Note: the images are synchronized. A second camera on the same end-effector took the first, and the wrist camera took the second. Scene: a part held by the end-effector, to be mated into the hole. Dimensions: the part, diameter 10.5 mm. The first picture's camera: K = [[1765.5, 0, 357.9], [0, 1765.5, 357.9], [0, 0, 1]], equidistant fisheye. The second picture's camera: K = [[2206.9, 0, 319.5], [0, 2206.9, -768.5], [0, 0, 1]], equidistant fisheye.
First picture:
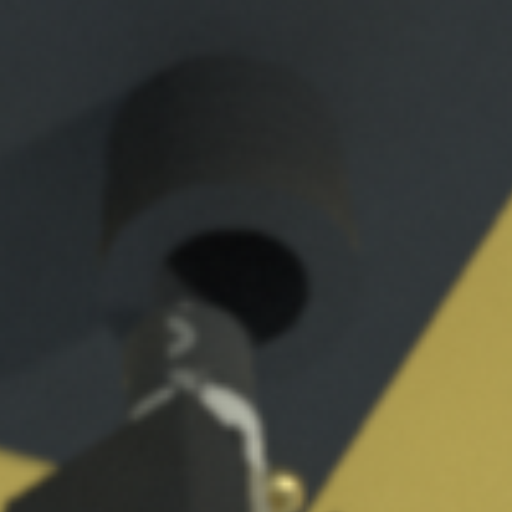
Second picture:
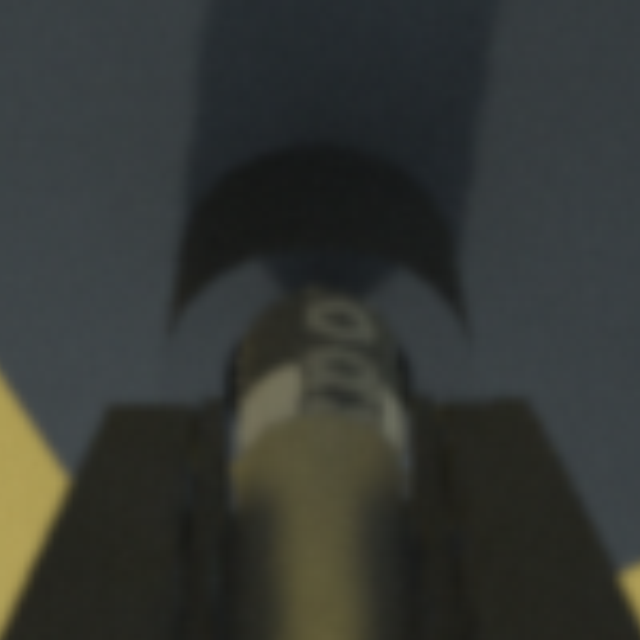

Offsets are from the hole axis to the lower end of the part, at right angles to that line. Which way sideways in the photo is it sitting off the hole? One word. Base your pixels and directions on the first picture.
left
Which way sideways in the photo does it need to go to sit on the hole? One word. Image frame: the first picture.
right
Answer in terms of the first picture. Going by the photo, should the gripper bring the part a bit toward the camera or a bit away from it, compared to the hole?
A bit toward the camera, 2.9 mm.
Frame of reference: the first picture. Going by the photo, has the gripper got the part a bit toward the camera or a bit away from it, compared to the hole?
A bit away from the camera, 2.9 mm.
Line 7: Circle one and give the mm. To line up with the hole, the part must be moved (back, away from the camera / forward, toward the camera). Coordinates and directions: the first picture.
Forward, toward the camera, 2.9 mm
